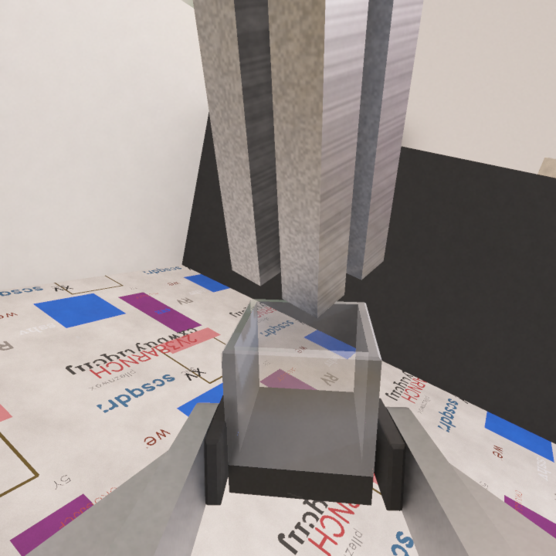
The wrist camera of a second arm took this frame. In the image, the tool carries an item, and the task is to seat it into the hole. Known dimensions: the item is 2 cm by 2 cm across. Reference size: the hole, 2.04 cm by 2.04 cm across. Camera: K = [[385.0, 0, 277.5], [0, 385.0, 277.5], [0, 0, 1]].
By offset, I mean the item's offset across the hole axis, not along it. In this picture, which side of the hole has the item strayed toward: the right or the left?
It has strayed toward the right.
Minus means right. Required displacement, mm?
0.6 mm
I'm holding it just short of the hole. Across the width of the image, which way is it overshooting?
To the right.
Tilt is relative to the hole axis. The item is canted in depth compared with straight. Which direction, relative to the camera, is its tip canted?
Away from the camera
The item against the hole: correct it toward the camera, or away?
toward the camera
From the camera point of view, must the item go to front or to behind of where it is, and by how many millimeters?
To front, 6.6 mm
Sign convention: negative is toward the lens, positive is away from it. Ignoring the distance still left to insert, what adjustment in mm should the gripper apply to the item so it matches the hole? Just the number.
-6.6
